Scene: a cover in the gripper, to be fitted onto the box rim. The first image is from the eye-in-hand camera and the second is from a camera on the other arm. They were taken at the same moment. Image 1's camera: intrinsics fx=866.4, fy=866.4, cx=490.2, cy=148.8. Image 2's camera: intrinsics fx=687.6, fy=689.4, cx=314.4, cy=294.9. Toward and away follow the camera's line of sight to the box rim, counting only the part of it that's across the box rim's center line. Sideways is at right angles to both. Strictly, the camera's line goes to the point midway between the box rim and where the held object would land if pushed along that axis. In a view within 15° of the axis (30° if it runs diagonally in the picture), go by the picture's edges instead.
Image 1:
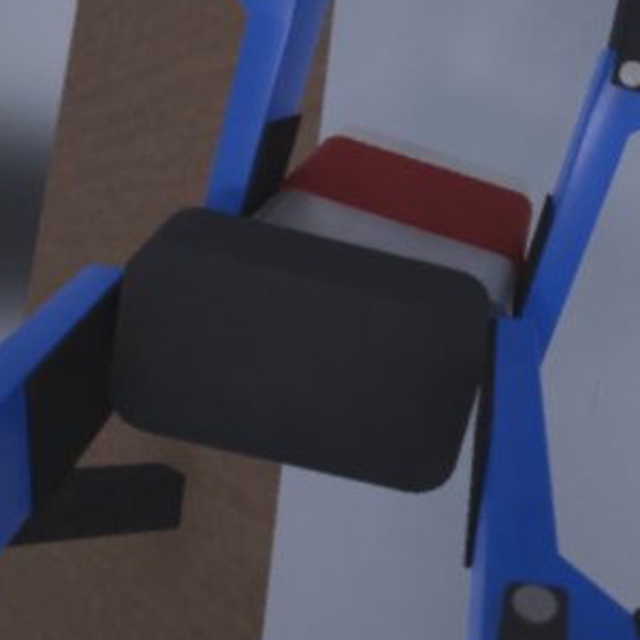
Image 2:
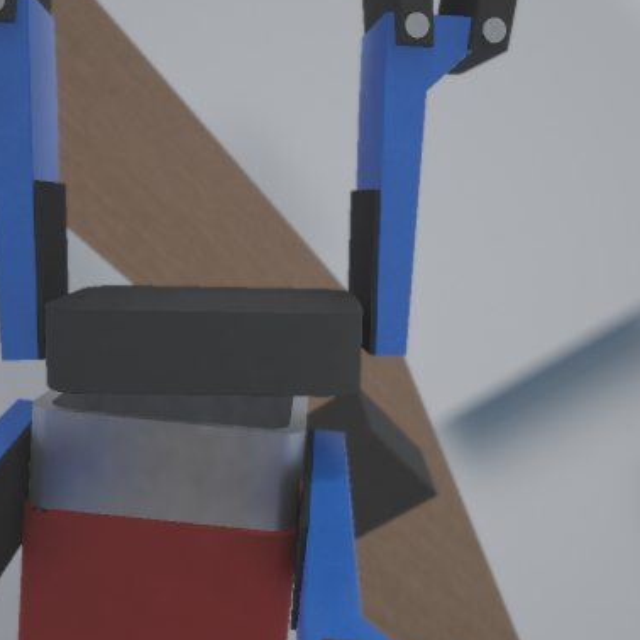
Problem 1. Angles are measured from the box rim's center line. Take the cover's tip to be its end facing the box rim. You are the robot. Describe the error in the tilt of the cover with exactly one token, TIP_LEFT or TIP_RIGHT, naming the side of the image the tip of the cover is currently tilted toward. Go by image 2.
TIP_RIGHT

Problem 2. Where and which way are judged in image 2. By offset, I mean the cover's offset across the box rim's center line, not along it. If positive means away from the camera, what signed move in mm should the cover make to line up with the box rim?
+4.3 mm

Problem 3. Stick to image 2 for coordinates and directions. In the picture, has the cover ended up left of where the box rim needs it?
No

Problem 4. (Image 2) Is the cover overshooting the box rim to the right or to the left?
right
